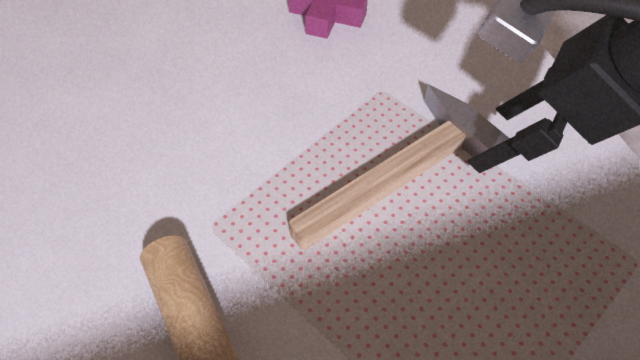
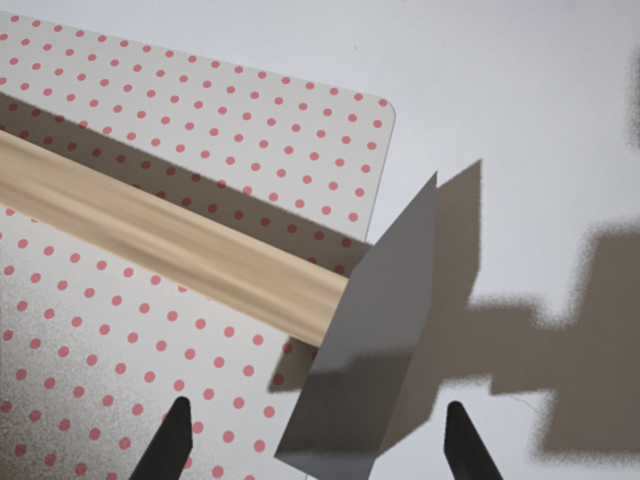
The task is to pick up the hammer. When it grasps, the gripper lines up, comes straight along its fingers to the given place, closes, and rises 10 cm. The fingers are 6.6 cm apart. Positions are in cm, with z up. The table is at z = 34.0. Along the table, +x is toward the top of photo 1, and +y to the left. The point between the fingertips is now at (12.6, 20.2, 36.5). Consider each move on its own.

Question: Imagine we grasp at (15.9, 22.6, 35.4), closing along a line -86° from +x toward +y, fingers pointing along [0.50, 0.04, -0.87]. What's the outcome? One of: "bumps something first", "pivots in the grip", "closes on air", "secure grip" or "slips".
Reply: pivots in the grip

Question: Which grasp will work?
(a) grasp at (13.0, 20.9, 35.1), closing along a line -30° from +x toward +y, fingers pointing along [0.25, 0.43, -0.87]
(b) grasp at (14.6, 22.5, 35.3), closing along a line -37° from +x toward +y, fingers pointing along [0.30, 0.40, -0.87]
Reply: (a)

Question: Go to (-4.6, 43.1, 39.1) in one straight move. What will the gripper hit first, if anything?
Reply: The hammer

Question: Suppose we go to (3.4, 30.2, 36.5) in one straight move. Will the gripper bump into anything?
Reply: Yes

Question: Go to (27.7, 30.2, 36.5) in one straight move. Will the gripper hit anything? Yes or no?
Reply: No

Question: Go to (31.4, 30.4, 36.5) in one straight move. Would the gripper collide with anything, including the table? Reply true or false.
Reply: false
